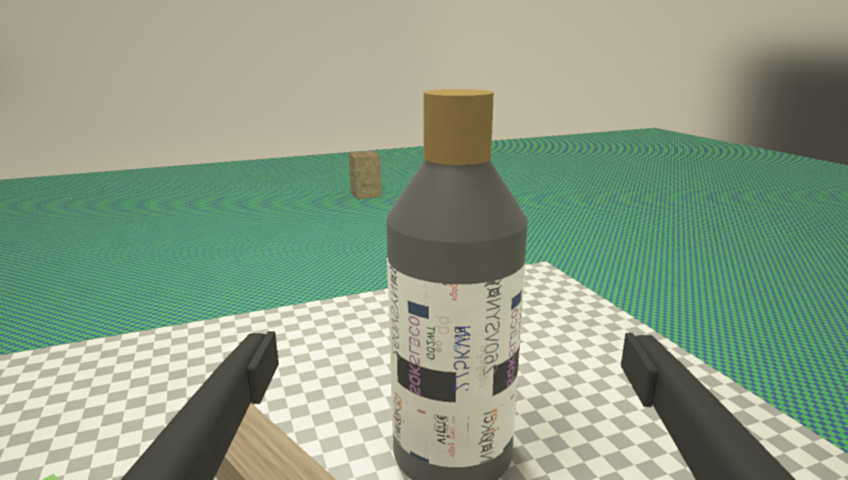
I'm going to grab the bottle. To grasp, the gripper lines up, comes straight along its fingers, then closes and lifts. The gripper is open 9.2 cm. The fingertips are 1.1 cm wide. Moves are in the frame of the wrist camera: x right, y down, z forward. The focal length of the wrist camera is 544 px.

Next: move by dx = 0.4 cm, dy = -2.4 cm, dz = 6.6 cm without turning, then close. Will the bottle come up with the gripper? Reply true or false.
false
